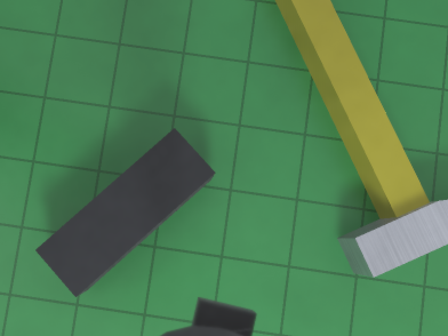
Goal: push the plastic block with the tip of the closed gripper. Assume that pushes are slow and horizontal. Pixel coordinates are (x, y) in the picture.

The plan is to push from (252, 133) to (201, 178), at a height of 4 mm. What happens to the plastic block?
It slides along with almost no turn.
